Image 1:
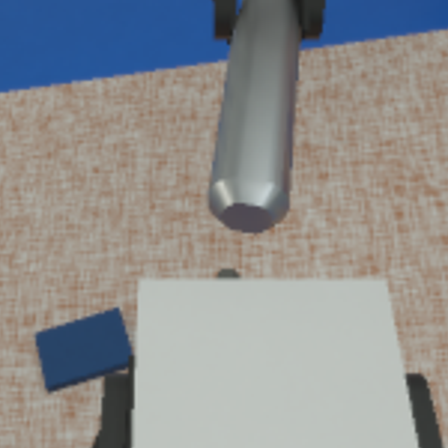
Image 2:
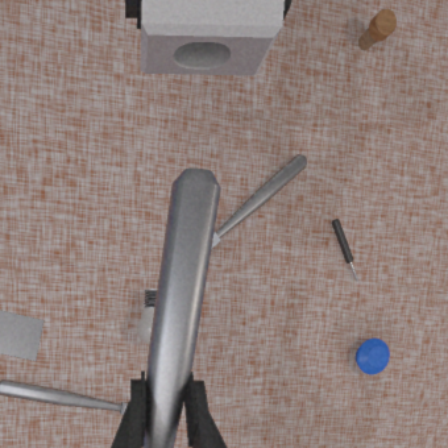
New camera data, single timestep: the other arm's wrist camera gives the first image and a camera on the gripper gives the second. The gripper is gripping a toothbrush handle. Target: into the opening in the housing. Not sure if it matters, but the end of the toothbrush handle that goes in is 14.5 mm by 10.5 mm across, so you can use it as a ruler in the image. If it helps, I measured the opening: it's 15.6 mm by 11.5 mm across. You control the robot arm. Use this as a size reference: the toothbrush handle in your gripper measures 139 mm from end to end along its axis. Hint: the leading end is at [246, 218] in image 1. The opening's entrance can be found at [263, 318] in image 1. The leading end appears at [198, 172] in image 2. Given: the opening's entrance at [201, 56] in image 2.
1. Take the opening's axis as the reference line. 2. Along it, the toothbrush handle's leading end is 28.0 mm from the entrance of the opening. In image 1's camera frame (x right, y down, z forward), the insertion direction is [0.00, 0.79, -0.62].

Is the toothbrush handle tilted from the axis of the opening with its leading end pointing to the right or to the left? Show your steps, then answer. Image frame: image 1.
Leading end at [246, 218]
50 mm back along its center line: [263, 59]
If it were straight, that would be at [235, 58]
The difference has a component of 28.0 px to the right
At about 4.9 px/mm, that's 28.0 / 4.9 = 5.7 mm
Its rear end leans asin(5.7 / 50) = 7° that way, so its leading end points to the left
=> Left

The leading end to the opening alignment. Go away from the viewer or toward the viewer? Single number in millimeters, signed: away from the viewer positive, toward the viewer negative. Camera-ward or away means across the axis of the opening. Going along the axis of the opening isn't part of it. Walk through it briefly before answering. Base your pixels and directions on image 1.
Image 1: leading end at [246, 218], opening at [263, 318]
Image 2: leading end at [198, 172], opening at [201, 56]
Let g be the gap along the axis, d the offset away from image 1's camera, and s the offset to the right in image 1
s ≈ -1.5 mm
In image 1 it looks 17.3 mm out along the axis: 0.72 g - 0.69 d - 0.01 s = 17.3
In image 2 it looks 26.6 mm out along the axis: 0.87 g + 0.47 d - 0.12 s = 26.6
Solving: g = 28.1 mm, d = 4.2 mm
=> -4.2

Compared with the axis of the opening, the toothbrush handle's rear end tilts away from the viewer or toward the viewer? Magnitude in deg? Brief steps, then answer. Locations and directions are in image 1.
Leading end at [246, 218]
50 mm back along its center line: [263, 59]
If it were straight, that would be at [235, 58]
The difference has a component of 3.2 px away from the viewer
At about 4.44 px/mm, that's 3.2 / 4.44 = 0.7 mm
Its rear end leans asin(0.7 / 50) = 1° that way, so its leading end points toward the viewer
=> 1° away

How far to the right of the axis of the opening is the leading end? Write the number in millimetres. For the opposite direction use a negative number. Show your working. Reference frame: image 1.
Leading end at [246, 218], opening at [263, 318]
Gap along the axis ≈ 28.0 mm
Pushed straight in, it lands at [254, 337]
Its miss has a component of 10.0 px to the left
Scale that way ≈ 6.58 px/mm
Offset = 10.0 / 6.58 = 1.5 mm
=> -1.5
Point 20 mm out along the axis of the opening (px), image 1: [256, 230]
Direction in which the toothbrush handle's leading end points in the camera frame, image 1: [-0.12, 0.78, -0.61]
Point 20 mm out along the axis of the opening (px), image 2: [198, 136]
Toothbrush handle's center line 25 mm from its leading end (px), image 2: [185, 260]
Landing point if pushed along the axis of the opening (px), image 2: [203, 65]
